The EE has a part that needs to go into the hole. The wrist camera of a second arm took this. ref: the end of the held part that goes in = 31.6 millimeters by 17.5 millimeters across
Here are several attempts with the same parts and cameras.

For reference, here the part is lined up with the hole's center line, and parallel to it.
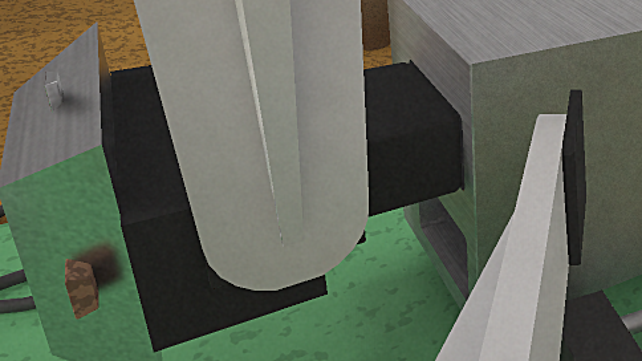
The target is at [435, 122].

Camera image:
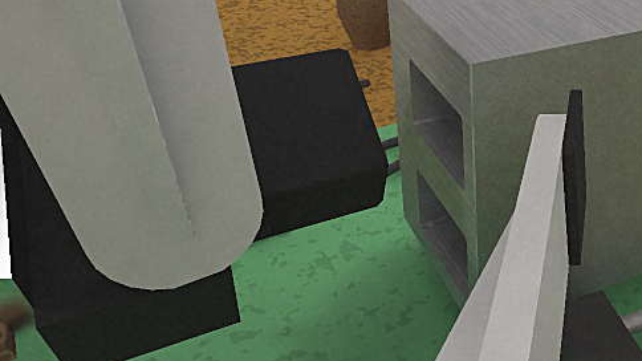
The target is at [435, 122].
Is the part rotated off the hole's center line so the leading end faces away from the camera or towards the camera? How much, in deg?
0°
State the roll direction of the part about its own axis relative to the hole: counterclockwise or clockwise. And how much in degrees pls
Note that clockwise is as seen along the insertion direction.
clockwise, 29°
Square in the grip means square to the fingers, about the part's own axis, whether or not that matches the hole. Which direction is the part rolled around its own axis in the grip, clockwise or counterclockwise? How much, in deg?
clockwise, 29°

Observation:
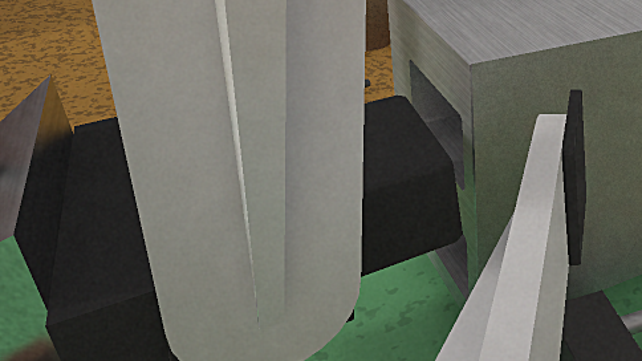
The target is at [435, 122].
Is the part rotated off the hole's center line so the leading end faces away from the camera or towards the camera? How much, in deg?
towards, 4°
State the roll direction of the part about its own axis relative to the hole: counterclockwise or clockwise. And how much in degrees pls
counterclockwise, 1°
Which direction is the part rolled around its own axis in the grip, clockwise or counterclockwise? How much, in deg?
0°
